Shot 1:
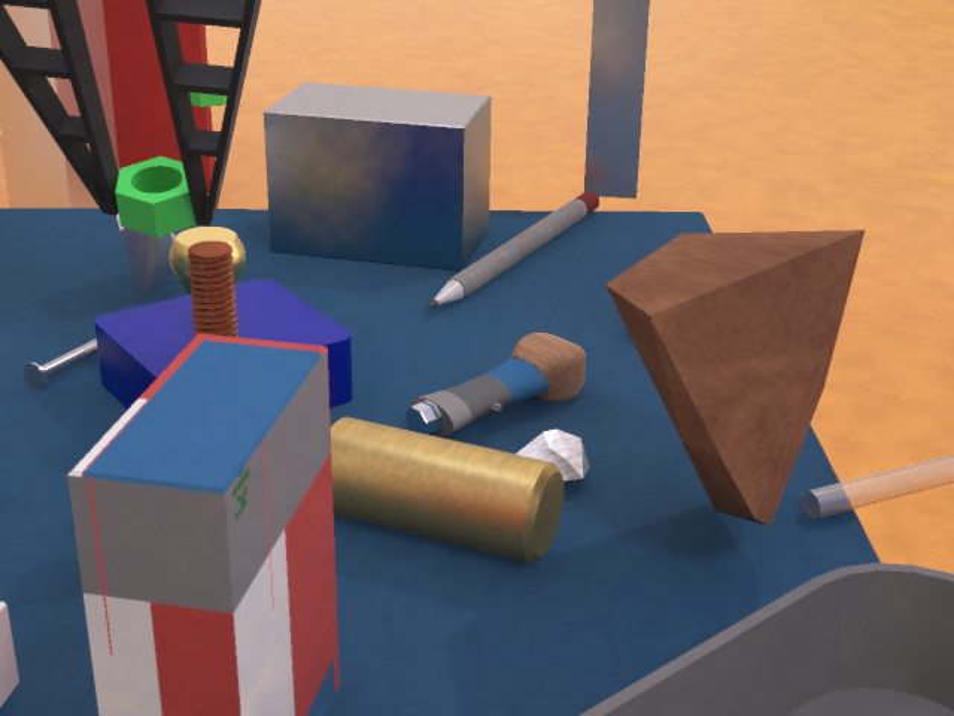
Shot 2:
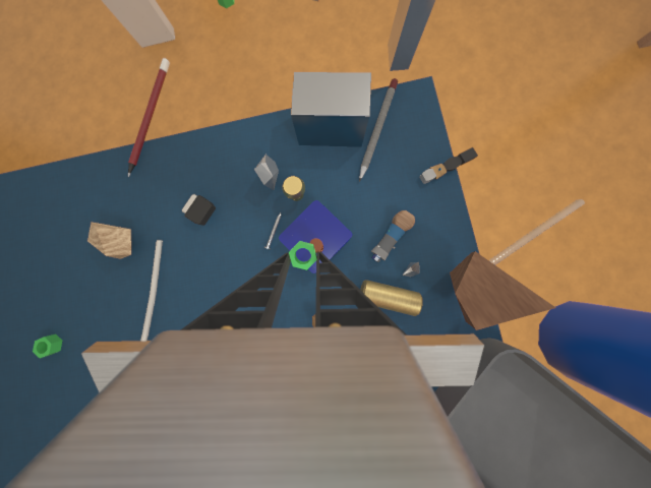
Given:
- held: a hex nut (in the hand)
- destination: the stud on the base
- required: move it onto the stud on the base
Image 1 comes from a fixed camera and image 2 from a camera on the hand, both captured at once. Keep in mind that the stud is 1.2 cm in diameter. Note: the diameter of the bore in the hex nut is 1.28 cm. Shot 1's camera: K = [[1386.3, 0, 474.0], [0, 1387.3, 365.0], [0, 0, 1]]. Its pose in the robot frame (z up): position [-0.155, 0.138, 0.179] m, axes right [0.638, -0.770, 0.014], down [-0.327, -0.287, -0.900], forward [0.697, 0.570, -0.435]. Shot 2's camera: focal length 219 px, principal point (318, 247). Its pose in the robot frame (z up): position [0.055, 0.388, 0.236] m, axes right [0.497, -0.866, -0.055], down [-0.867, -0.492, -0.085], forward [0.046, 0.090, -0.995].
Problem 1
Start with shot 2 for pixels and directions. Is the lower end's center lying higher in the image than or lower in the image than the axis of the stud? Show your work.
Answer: Lower end at (303, 253), stud at (315, 245)
Gap along the axis ≈ 11.7 mm
Pushed straight on, it lands at (305, 254)
Its miss has a component of 9.6 px down in the image
Scale that way ≈ 1.16 px/mm
Offset = 9.6 / 1.16 = 8.3 mm
Final answer: Lower
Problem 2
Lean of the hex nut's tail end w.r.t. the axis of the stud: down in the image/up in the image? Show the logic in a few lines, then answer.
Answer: Lower end at (303, 253)
10 mm back along its center line: (302, 256)
If it were straight, that would be at (302, 253)
The difference has a component of 3.1 px down in the image
At about 1.31 px/mm, that's 3.1 / 1.31 = 2.4 mm
Its tail end leans asin(2.4 / 10) = 14° that way, so its lower end points up in the image
Final answer: Down
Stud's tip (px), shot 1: (209, 248)
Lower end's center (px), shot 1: (161, 213)
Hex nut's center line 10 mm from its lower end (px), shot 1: (156, 180)
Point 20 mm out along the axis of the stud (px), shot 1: (204, 174)
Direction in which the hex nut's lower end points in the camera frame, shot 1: [-0.03, 0.77, 0.64]
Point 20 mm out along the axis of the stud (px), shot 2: (314, 242)
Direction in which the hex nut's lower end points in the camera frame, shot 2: [0.00, -0.15, 0.99]
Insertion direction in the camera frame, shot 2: [0.06, 0.09, 0.99]
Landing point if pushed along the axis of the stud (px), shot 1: (165, 256)
